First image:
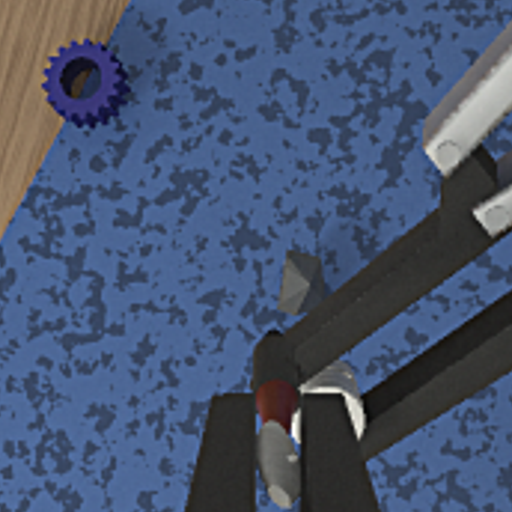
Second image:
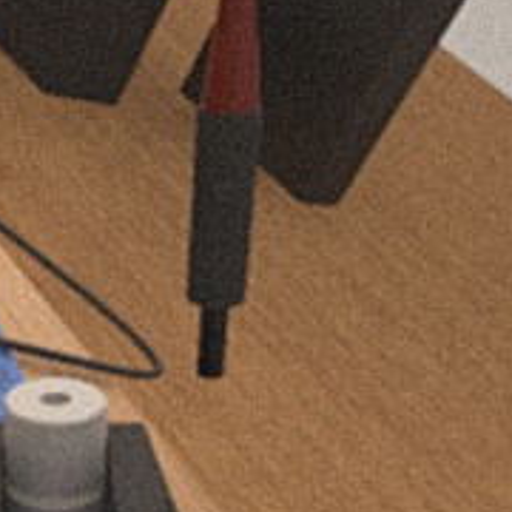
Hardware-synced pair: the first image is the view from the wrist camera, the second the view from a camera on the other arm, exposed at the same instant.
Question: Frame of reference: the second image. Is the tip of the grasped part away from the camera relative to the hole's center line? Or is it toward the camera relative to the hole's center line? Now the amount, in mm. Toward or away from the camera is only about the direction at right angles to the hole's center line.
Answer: 2.3 mm toward

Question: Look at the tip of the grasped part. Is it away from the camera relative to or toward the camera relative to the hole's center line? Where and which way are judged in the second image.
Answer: toward
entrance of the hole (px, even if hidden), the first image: [327, 422]
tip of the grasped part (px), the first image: [274, 338]
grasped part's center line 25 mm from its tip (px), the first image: [275, 378]
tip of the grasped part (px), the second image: [210, 374]
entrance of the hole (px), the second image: [55, 398]
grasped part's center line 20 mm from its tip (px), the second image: [220, 236]
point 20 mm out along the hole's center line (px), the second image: [56, 267]
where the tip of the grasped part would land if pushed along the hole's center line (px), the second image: [207, 411]
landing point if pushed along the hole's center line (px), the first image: [273, 330]
